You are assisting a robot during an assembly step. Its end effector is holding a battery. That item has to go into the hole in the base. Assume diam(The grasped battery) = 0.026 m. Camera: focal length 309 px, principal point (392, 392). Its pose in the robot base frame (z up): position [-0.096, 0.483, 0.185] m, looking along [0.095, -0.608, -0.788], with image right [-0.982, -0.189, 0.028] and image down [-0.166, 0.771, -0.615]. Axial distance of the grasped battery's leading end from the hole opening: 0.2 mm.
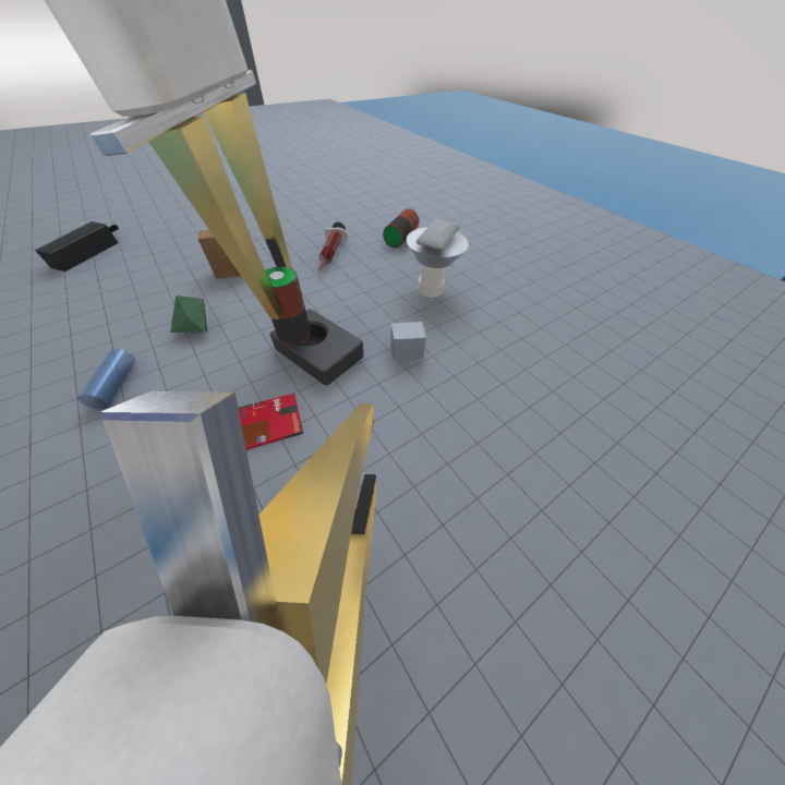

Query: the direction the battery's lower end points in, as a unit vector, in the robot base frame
[-0.01, 0.00, -1.00]
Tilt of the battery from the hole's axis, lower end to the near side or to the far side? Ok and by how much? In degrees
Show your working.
Lower end at (294, 333)
50 mm back along its center line: (277, 276)
If it were straight, that would be at (277, 276)
The difference has a component of 0.1 px to the far side
At about 0.82 px/mm, that's 0.1 / 0.82 = 0.1 mm
Its tail end leans asin(0.1 / 50) = 0° that way
Answer: 0 degrees
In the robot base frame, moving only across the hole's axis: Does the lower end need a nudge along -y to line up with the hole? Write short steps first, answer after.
Move right ≈ 11.3 mm, along [-0.86, -0.51, 0.00]
Move to the far side ≈ -2.8 mm, along [0.51, -0.86, 0.00]
y: 11.3 × -0.51 + -2.8 × -0.86 = -3.4 mm
Answer: yes
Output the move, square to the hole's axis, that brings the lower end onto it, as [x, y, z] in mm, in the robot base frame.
[-11.2, -3.3, 0.0]
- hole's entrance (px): (309, 333)
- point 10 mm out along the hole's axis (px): (306, 323)
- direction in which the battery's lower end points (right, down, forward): [-0.02, 0.61, 0.79]
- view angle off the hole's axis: 50 degrees
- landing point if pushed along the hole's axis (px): (294, 333)
